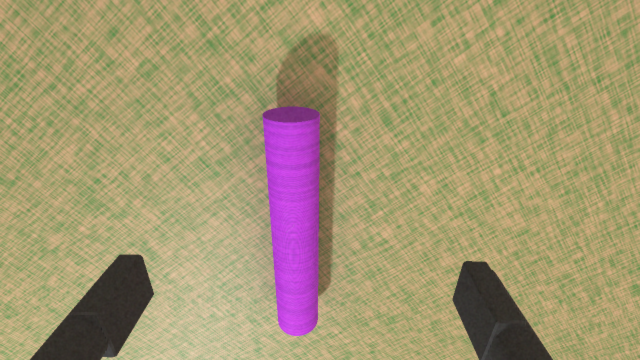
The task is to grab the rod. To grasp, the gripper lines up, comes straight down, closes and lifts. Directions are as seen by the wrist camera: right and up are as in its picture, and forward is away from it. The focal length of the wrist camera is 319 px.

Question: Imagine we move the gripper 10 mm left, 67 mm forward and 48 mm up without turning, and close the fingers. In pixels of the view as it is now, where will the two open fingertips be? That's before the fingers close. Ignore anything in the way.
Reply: (197, 150) and (385, 153)

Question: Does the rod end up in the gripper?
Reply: Yes

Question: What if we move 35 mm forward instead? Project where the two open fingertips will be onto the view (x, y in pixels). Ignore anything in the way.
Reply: (191, 252) and (422, 257)

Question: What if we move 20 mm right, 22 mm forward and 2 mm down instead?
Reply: (229, 263) and (483, 268)

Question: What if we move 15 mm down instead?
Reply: (149, 320) and (456, 326)
